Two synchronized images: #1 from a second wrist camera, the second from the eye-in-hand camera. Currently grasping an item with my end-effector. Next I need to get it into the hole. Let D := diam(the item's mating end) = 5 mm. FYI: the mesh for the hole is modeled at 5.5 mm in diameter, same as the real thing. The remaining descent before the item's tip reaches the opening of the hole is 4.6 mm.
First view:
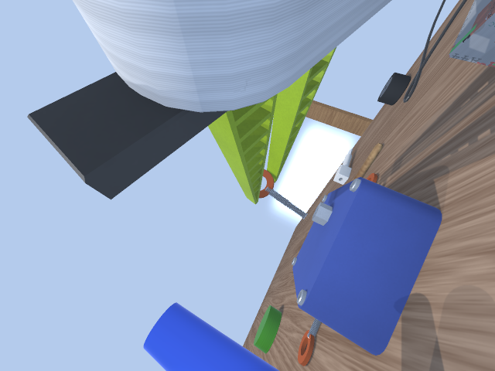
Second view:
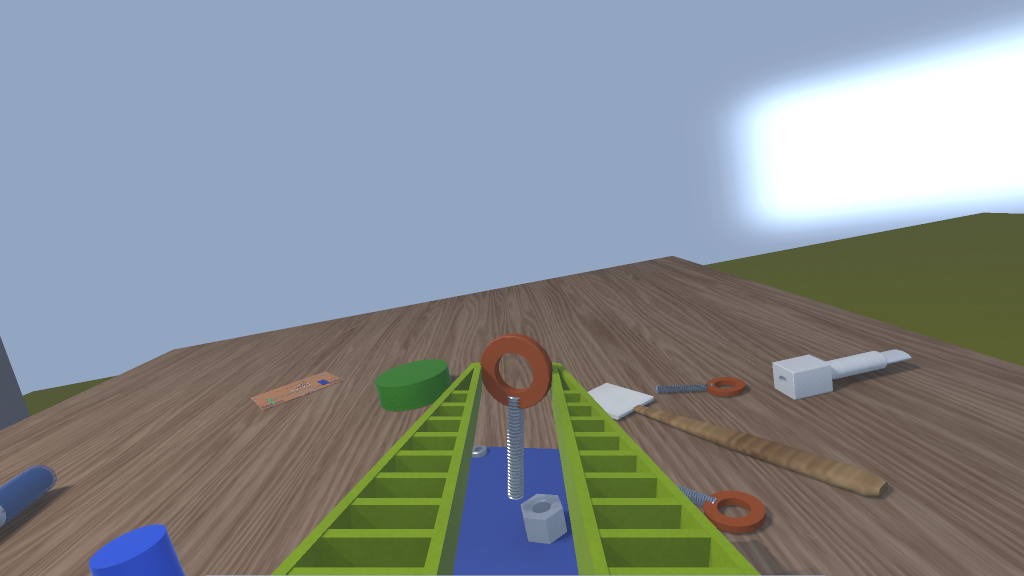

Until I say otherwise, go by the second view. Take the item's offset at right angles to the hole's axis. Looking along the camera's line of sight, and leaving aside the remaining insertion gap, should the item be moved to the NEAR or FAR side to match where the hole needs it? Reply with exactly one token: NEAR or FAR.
NEAR
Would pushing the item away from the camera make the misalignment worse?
Yes
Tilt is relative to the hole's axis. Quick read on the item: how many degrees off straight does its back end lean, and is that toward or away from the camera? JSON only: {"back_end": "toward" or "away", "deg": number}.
{"back_end": "toward", "deg": 1.6}
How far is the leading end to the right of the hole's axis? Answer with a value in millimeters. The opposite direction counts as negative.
-6.9
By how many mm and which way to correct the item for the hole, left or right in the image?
6.9 mm right
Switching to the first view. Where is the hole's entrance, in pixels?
[316, 211]
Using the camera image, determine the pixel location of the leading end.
[305, 216]
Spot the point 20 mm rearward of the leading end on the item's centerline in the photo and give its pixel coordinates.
[280, 198]
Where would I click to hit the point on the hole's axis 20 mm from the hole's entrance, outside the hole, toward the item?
[288, 197]
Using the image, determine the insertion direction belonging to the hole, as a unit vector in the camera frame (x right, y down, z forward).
[0.87, 0.43, -0.25]
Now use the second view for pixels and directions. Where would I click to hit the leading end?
[515, 495]
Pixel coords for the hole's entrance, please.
[541, 506]
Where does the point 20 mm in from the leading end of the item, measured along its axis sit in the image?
[515, 433]
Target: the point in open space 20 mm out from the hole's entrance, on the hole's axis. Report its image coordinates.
[529, 444]
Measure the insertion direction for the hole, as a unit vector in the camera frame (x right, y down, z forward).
[0.18, 0.97, 0.17]
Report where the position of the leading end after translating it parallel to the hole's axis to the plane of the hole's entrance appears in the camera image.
[518, 509]
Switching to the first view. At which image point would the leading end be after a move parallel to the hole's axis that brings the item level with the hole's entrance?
[312, 219]
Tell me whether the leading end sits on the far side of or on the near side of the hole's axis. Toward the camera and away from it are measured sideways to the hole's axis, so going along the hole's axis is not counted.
Near side
